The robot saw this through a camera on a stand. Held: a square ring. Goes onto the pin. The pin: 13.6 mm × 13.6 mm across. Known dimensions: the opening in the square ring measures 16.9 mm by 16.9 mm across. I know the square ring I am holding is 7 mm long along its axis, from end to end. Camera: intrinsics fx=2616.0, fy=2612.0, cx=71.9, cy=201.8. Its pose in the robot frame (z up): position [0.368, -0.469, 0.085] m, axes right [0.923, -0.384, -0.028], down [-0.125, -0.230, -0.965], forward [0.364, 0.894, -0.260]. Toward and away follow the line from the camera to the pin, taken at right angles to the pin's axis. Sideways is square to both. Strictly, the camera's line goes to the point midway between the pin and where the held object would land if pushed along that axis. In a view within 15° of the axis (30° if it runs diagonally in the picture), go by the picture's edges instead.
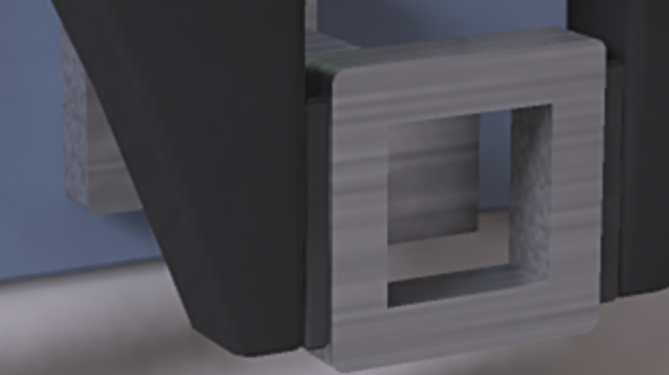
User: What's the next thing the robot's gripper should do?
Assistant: It's lined up and straight, so slide it straight on.

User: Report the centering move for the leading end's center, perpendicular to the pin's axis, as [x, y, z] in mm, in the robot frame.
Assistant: [0.6, 0.0, 0.7]

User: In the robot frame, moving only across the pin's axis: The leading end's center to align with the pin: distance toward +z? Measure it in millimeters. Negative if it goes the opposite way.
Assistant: 1

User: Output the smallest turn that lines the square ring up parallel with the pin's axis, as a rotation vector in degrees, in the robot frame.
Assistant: [0, 0, 0]

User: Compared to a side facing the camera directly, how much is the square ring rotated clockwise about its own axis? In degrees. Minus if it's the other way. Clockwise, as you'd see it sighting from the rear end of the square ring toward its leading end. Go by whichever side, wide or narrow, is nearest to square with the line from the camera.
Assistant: -28
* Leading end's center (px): (431, 187)
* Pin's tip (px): (416, 170)
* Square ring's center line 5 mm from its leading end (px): (459, 200)
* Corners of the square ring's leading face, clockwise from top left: (295, 55), (563, 24), (557, 310), (296, 353)
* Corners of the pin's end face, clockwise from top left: (351, 107), (480, 91), (478, 231), (351, 250)
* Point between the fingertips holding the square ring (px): (439, 312)
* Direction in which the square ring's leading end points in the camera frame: [-0.38, -0.23, 0.89]

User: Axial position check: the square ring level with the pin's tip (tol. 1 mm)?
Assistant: No
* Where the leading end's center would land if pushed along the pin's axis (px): (410, 178)
